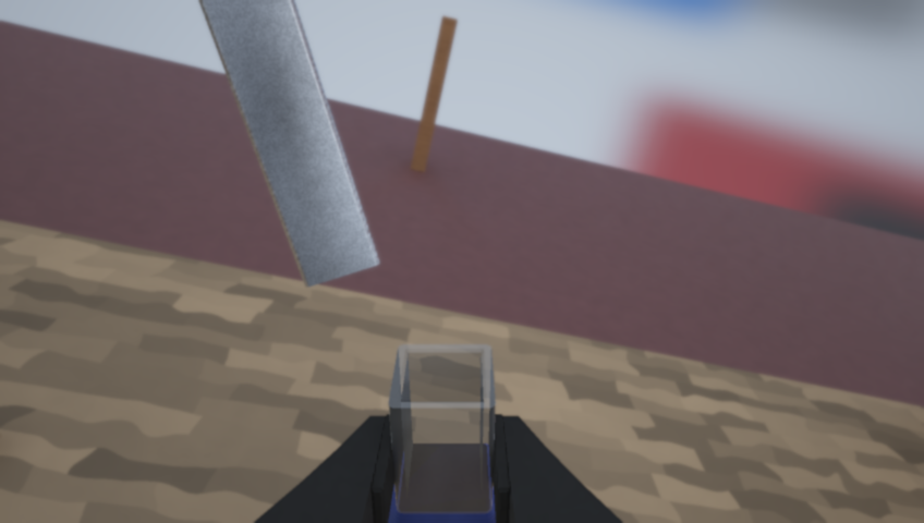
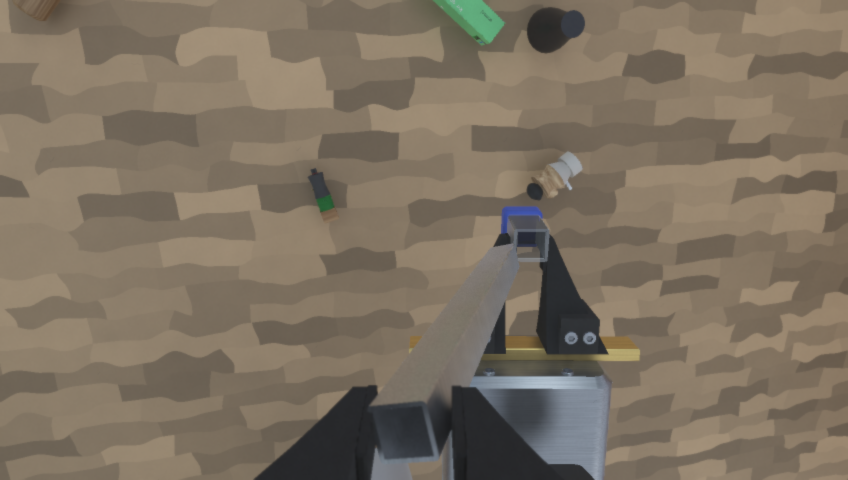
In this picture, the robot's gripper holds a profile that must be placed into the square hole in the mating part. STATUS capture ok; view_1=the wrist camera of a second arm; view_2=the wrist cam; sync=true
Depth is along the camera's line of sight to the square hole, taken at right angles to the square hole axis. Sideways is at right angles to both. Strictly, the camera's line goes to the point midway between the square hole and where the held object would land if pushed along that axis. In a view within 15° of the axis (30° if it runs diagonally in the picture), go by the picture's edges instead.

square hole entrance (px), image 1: (443, 373)
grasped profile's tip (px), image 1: (342, 265)
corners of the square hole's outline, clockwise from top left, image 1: (407, 350), (481, 350), (483, 400), (400, 400)
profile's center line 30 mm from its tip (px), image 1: (263, 38)
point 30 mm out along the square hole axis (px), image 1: (439, 181)
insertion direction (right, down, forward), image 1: [0.00, 0.89, 0.45]
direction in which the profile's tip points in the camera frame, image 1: [0.25, 0.92, 0.30]
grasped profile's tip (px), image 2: (504, 257)
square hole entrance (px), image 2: (531, 245)
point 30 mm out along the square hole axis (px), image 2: (545, 272)
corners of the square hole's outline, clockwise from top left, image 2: (518, 232), (545, 232), (543, 258), (516, 258)
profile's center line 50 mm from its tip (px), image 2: (484, 292)
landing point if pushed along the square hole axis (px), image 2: (499, 242)
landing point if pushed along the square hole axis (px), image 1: (353, 368)
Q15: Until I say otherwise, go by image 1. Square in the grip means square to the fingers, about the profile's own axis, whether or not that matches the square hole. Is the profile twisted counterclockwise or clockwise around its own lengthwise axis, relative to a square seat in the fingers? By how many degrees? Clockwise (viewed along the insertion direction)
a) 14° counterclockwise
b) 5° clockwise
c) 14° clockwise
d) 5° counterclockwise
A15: a
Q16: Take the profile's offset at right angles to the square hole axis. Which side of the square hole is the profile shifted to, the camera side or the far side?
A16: The far side, 3.1 mm.
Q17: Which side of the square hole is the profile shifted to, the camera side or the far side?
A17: The far side, 3.1 mm.
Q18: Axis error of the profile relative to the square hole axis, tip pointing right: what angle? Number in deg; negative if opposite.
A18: 13
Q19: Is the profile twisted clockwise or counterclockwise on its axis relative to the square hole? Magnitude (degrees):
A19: counterclockwise, 15°
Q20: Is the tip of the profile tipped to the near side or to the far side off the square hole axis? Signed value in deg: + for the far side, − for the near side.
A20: -11
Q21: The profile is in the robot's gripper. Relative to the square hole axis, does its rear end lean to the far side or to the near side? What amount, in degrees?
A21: far side, 11°
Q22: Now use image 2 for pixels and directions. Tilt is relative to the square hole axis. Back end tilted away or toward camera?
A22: toward
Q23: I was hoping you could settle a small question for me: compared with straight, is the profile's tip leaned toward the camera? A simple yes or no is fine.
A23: No
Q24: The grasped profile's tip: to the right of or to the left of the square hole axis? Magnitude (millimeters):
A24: left, 11.8 mm
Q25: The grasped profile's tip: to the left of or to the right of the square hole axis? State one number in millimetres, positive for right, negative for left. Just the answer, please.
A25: -11.8
